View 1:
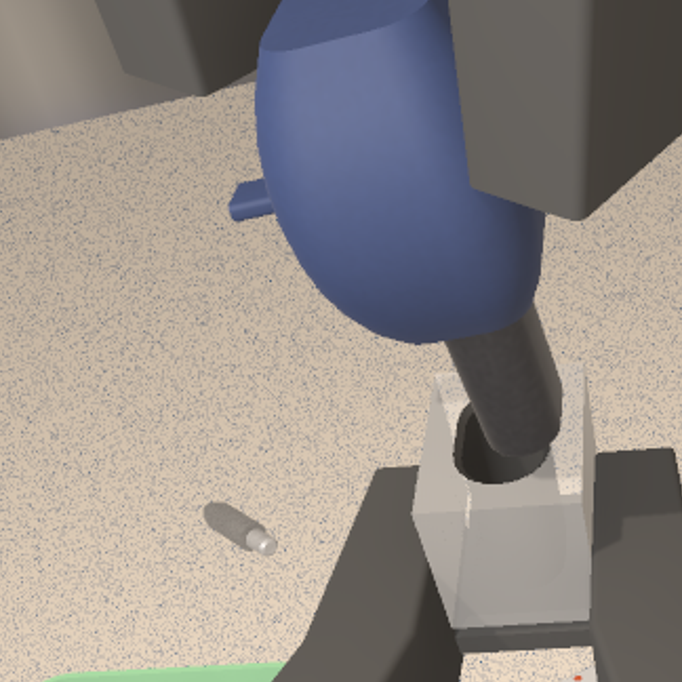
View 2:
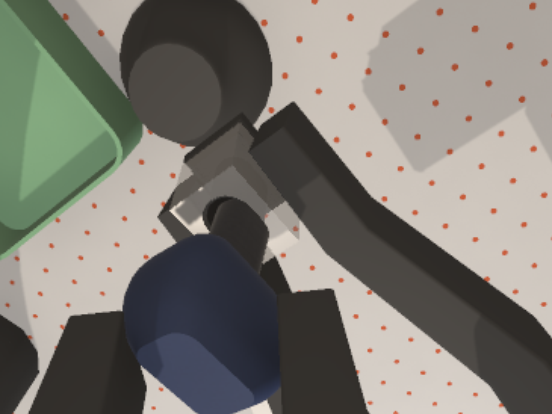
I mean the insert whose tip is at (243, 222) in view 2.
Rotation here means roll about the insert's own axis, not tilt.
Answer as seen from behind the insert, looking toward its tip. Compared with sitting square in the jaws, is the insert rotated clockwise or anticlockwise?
Anticlockwise

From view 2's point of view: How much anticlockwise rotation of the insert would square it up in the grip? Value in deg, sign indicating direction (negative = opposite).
-31.5

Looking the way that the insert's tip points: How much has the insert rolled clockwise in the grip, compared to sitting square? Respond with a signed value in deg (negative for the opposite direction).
-31.5

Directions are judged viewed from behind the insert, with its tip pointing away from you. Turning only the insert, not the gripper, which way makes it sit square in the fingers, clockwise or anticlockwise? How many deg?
Clockwise, 31.5 degrees

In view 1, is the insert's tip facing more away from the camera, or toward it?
Away
